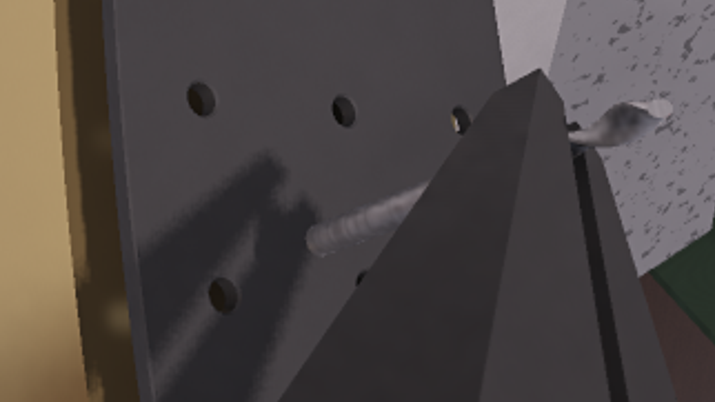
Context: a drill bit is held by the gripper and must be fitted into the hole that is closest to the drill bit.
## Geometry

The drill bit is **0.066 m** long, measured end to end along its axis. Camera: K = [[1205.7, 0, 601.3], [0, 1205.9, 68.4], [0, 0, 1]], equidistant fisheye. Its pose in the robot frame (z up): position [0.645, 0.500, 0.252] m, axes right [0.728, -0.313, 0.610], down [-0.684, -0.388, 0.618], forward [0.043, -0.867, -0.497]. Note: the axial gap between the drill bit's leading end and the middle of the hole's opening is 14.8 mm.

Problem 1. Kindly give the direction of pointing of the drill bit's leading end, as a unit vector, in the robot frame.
[-0.72, -0.42, -0.55]
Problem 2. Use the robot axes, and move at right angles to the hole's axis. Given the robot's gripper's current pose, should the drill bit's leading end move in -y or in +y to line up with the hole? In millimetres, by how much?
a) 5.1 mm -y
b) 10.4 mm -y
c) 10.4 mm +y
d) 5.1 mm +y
d
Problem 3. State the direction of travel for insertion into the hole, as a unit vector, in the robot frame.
[-0.74, -0.32, -0.59]
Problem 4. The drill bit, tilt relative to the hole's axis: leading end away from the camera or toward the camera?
away
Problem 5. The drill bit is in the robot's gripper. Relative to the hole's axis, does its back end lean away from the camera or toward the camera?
toward
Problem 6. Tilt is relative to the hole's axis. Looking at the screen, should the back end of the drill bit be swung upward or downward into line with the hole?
downward
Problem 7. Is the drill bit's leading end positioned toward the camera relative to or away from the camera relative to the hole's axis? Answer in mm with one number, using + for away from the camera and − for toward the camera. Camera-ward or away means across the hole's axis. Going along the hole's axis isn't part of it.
7.7
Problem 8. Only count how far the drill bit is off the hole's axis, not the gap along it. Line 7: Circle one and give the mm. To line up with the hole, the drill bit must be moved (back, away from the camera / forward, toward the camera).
Forward, toward the camera, 7.7 mm
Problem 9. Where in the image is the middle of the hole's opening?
(225, 294)
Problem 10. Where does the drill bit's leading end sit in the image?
(317, 241)
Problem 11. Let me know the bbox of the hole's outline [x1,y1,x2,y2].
[210, 277, 239, 312]
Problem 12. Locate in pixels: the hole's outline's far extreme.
(238, 291)
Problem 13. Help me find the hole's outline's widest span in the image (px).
36 px
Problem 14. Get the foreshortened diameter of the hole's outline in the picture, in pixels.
28 px
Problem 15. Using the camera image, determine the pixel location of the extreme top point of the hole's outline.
(220, 277)
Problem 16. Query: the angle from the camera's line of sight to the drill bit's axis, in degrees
37 deg
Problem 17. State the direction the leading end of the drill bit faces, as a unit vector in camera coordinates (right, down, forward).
[-0.73, 0.32, 0.61]
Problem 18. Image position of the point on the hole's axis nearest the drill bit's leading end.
(286, 280)
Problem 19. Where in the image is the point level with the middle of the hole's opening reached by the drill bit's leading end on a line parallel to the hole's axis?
(256, 257)
